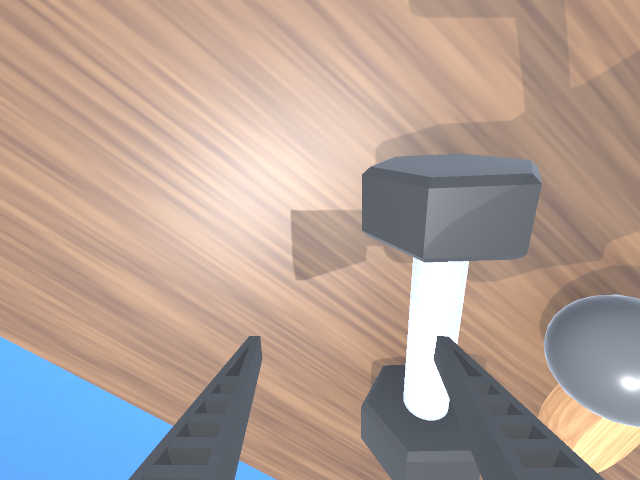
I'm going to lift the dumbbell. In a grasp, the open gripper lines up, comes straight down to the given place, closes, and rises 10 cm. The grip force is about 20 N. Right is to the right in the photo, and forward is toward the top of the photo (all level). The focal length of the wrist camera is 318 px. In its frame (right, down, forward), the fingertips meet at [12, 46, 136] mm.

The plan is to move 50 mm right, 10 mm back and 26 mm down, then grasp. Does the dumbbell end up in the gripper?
Yes

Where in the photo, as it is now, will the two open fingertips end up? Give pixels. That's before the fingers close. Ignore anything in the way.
[369, 329] and [514, 329]
